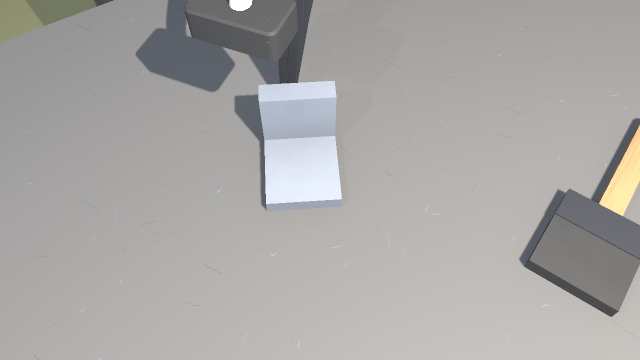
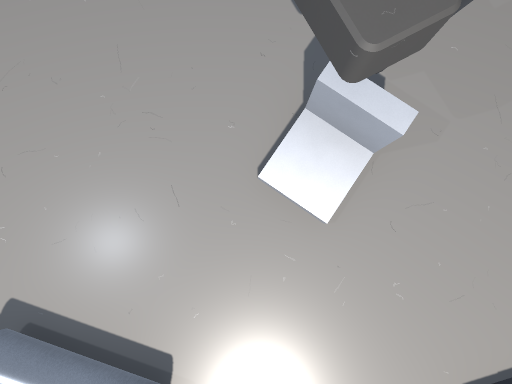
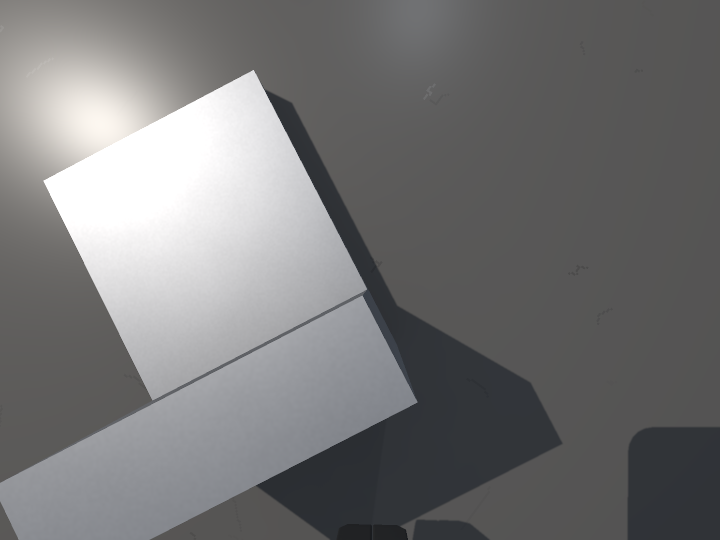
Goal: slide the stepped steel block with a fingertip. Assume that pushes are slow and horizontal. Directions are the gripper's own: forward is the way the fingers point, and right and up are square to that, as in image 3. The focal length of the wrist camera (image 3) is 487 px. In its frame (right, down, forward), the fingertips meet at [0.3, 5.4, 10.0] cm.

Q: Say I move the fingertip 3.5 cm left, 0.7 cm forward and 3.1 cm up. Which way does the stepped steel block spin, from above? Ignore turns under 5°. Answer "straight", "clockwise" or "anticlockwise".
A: clockwise
